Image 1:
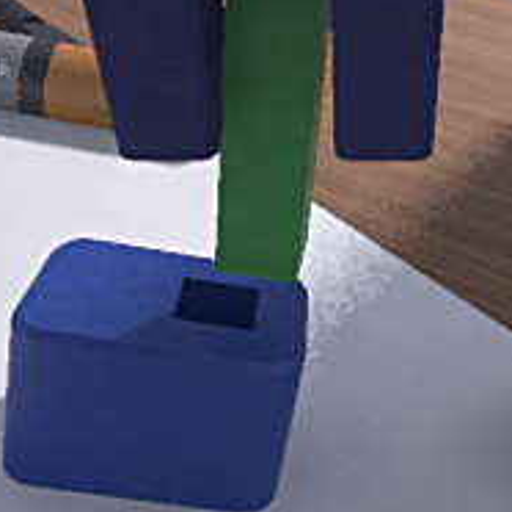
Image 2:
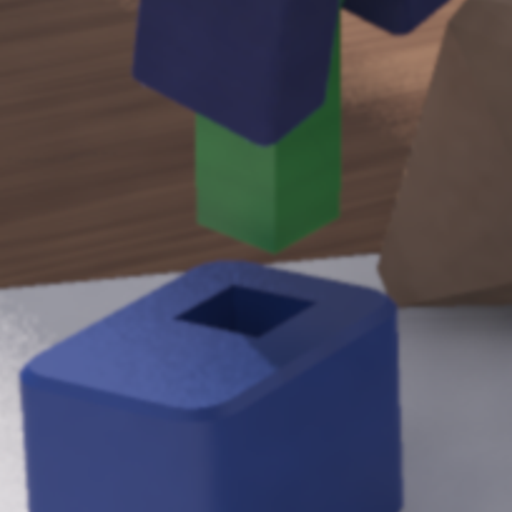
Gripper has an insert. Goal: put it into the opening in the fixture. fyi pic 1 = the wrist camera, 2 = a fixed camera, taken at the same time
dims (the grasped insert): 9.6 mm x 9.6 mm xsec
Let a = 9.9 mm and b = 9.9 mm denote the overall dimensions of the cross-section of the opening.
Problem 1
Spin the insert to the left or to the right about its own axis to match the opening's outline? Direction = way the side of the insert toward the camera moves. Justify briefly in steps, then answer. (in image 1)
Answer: Across its bottom, its midline runs from (223, 248) to (302, 260)
Matched to the opening, that would run from (223, 250) to (302, 257)
So it's rolled about 6° to the left
Final answer: right

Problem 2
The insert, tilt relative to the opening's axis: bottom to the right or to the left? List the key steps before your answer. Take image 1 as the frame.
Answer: Bottom at (263, 254)
30 mm back along its center line: (281, 13)
If it were straight, that would be at (308, 8)
The difference has a component of 26.2 px to the left
At about 9.57 px/mm, that's 26.2 / 9.57 = 2.7 mm
Its upper end leans asin(2.7 / 30) = 5° that way, so its bottom points to the right
Final answer: right

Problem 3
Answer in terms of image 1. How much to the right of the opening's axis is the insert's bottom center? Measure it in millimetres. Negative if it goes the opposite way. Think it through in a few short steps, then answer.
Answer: Bottom at (263, 254), opening at (217, 302)
Gap along the axis ≈ 7.6 mm
Pushed straight in, it lands at (253, 308)
Its miss has a component of 36.2 px to the right
Scale that way ≈ 8.15 px/mm
Offset = 36.2 / 8.15 = 4.4 mm
Final answer: 4.4

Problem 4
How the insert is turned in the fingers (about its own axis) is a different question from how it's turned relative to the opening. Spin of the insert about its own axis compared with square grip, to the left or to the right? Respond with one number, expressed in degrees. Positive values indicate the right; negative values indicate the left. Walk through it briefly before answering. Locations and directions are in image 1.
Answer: Across its bottom, its midline runs from (223, 248) to (302, 260)
Square in the fingers, that would run from (223, 250) to (302, 258)
So it's rolled about 5° to the left
Final answer: -5

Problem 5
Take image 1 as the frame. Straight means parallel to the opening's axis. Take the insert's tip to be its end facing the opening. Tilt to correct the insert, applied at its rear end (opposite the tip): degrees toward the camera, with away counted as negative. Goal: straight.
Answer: -6°
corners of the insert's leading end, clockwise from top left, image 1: (232, 227), (308, 238), (296, 283), (214, 271)
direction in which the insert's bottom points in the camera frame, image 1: [-0.12, 0.87, 0.48]
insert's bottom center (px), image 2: (268, 219)
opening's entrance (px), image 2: (245, 310)
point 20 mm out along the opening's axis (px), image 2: (235, 109)
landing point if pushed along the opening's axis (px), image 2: (272, 295)
